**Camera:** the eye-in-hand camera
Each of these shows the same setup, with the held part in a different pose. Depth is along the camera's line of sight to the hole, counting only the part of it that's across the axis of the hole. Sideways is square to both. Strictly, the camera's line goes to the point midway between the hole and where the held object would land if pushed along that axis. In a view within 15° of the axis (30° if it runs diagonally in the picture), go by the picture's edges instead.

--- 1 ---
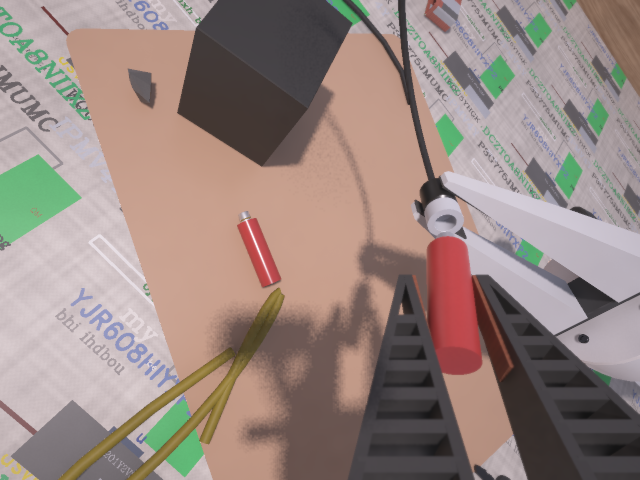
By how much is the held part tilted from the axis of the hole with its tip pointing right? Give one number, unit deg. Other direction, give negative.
+8
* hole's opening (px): (445, 223)
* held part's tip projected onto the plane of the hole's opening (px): (441, 223)

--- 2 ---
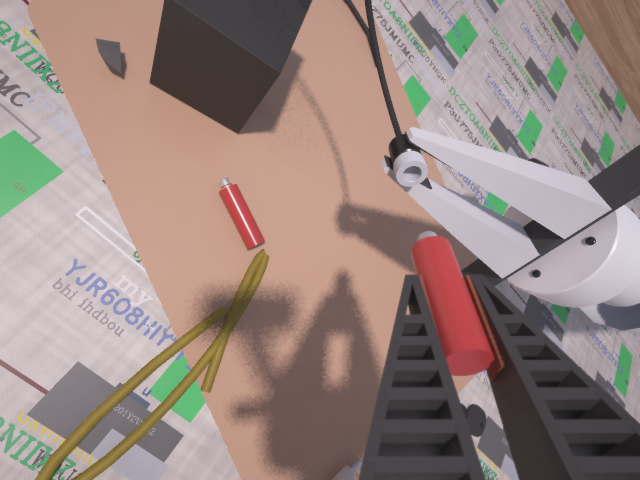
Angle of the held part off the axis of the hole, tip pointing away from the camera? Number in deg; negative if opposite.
+5
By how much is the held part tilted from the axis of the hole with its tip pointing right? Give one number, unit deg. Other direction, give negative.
0
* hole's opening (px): (412, 174)
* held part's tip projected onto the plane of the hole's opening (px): (407, 178)

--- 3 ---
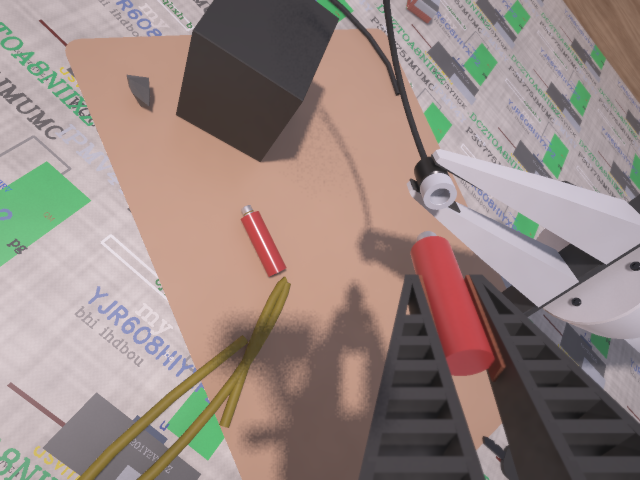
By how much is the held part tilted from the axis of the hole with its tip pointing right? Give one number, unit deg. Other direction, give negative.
0
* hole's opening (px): (440, 196)
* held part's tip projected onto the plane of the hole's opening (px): (413, 199)

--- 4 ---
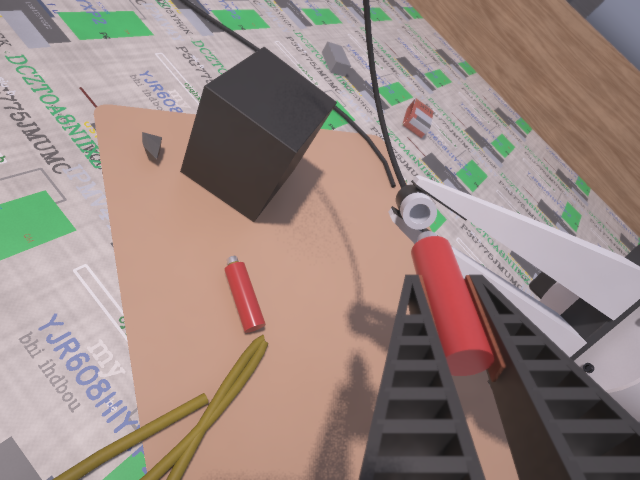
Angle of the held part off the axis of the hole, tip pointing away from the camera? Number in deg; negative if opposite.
-18
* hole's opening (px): (419, 213)
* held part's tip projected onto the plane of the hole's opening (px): (418, 224)
